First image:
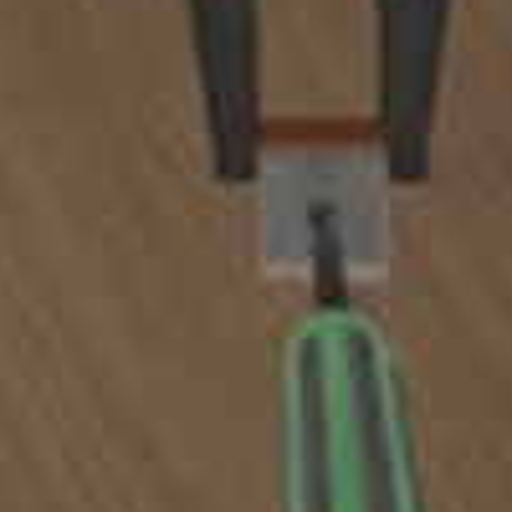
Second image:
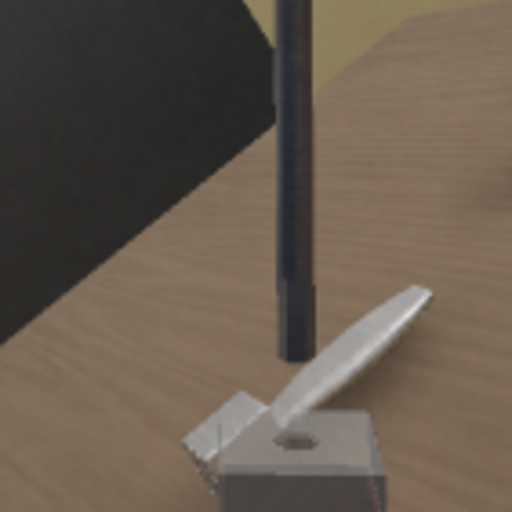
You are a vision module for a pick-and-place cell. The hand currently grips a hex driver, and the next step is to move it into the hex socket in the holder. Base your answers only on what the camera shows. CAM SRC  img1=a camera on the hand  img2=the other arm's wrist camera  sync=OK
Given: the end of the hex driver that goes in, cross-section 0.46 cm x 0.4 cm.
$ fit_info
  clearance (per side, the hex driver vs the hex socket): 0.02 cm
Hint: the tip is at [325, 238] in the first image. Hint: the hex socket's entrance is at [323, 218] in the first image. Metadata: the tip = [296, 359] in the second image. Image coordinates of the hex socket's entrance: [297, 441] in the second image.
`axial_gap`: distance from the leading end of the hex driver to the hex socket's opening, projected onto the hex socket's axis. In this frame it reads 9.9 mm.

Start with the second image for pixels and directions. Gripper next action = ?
It's lined up and straight, so push it straight in.
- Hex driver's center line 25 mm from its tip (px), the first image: [331, 297]
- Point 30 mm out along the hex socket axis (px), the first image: [330, 285]
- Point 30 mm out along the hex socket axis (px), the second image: [294, 192]
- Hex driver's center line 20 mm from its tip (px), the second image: [294, 193]
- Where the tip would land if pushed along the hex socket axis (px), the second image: [297, 441]
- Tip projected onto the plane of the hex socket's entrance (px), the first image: [323, 218]
